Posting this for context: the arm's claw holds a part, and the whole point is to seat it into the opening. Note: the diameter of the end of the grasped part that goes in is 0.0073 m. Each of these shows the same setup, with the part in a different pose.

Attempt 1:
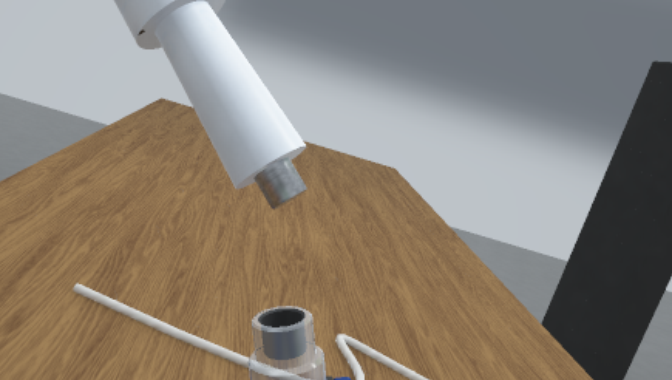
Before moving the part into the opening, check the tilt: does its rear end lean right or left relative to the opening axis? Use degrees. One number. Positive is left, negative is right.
+25
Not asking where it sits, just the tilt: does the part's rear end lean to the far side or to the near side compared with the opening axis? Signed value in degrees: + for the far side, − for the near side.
+18
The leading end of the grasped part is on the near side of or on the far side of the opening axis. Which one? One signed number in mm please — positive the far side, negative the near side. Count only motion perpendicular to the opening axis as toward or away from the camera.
+1.1
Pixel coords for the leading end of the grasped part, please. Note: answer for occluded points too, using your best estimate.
[290, 199]
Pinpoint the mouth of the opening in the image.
[281, 317]

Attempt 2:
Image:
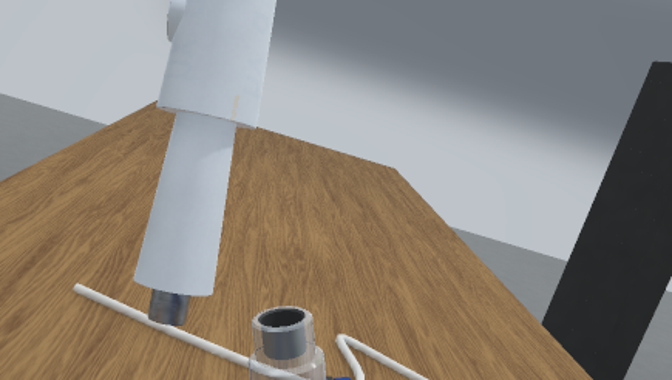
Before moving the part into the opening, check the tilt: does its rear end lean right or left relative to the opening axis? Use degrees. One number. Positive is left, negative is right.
-19
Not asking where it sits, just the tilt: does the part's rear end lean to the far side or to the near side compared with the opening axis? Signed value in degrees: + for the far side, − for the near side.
+10
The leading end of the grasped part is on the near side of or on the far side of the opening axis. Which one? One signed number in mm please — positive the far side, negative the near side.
+2.8
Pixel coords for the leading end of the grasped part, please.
[166, 320]
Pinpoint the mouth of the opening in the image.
[281, 317]

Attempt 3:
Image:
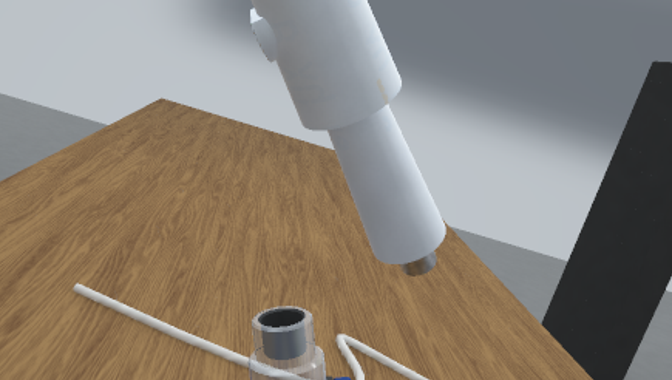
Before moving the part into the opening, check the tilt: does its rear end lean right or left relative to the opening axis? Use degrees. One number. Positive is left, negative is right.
+18
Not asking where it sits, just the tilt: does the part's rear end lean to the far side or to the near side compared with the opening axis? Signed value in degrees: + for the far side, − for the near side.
-18
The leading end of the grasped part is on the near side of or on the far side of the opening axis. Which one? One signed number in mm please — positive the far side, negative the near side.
+13.7
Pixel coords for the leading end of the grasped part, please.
[419, 264]
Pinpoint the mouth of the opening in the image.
[281, 317]

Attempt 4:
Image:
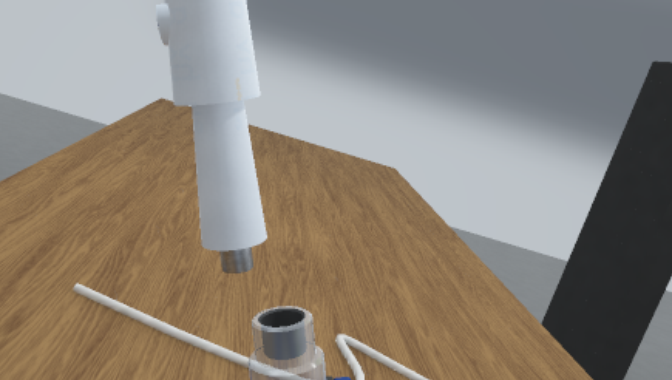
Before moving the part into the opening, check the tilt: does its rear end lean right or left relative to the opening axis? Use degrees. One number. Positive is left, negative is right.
0
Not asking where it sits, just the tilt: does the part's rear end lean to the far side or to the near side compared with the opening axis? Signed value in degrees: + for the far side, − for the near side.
0
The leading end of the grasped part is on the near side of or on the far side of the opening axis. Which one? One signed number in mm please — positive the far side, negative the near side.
+30.5
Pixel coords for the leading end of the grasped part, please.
[237, 268]
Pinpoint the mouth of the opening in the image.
[281, 317]

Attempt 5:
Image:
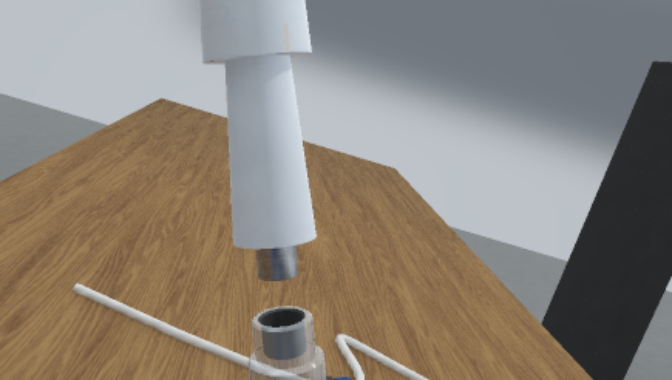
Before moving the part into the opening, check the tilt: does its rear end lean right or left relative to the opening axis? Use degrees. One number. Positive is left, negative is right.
0
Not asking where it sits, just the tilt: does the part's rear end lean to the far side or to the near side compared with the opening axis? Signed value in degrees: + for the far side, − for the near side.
+5
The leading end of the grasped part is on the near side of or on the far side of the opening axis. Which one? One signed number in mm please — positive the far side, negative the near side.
-2.3
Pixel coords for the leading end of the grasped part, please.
[278, 276]
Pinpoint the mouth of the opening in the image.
[281, 317]

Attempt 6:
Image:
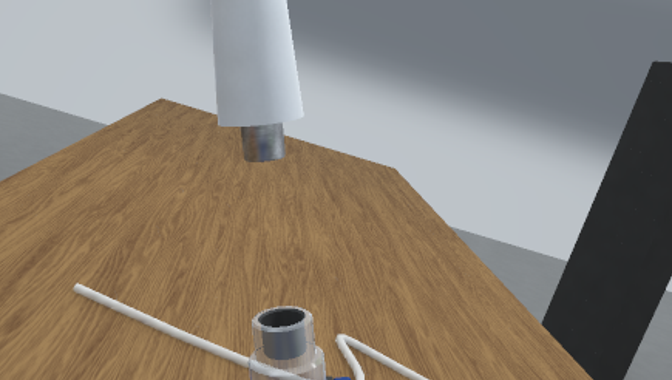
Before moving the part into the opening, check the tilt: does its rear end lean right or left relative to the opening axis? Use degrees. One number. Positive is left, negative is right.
0
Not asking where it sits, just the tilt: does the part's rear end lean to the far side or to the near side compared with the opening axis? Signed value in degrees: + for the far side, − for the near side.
0
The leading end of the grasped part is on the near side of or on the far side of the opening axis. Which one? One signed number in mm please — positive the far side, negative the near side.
0.0
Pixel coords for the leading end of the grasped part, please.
[264, 158]
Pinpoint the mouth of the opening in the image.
[281, 317]

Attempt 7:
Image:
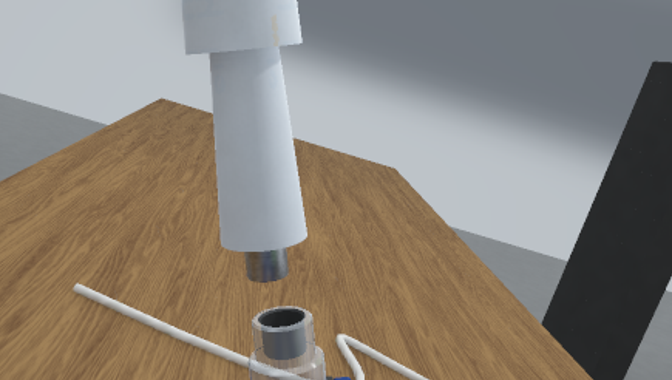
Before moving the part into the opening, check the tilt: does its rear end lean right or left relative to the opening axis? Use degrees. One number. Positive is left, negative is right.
0
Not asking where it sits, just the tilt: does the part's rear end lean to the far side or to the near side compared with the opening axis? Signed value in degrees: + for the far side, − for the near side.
0
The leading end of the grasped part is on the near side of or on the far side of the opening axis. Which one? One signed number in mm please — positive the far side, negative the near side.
-6.2
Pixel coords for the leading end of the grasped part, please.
[267, 275]
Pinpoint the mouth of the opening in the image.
[281, 317]

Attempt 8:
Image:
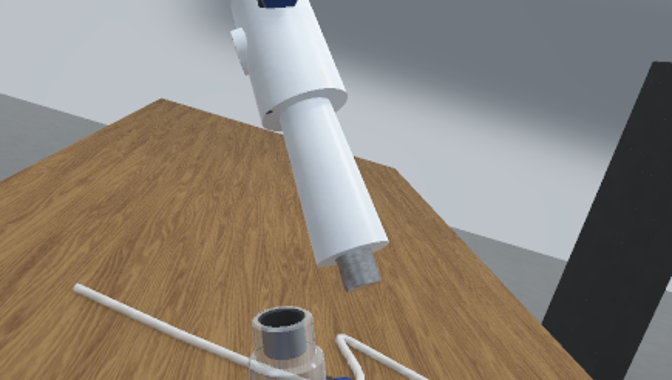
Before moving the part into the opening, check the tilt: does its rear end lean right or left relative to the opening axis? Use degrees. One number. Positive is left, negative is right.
+13
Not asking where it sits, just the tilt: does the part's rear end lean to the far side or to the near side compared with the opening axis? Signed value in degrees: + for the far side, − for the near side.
+28
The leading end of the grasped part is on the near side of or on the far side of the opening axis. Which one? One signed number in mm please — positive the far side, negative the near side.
+7.0
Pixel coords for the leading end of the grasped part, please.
[363, 286]
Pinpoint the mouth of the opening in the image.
[281, 317]
